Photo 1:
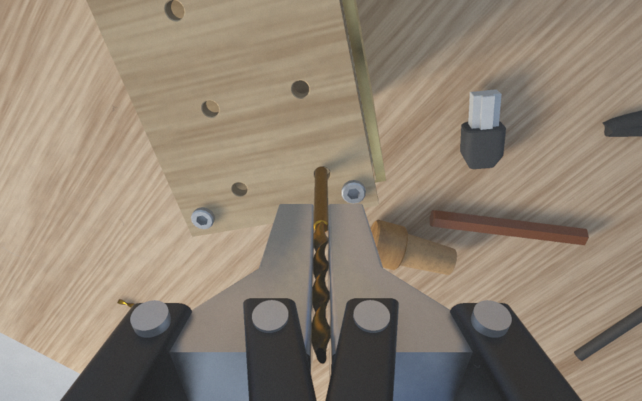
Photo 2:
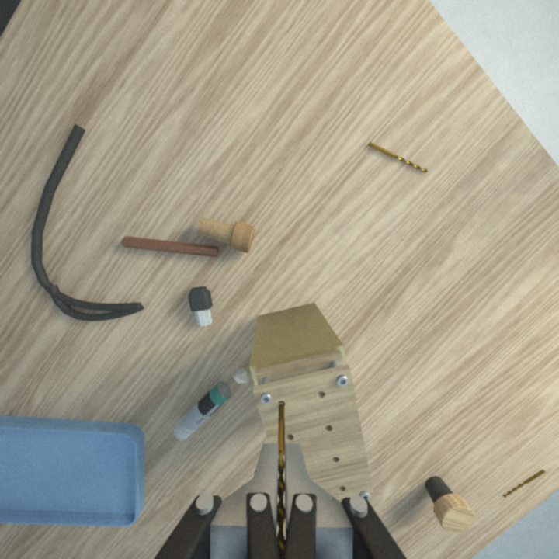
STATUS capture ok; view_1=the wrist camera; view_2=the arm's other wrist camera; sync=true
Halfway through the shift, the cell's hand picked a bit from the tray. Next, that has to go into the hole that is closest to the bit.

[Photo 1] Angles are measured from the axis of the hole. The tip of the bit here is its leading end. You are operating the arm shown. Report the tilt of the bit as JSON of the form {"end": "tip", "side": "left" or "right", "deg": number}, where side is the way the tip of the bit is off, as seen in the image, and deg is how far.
{"end": "tip", "side": "left", "deg": 3}
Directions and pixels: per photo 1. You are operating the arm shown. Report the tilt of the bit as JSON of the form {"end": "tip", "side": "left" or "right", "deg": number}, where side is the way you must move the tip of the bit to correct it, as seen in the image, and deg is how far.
{"end": "tip", "side": "right", "deg": 3}
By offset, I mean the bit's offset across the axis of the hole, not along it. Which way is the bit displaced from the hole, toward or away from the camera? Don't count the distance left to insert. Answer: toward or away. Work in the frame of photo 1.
toward
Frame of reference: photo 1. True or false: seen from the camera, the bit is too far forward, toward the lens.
True
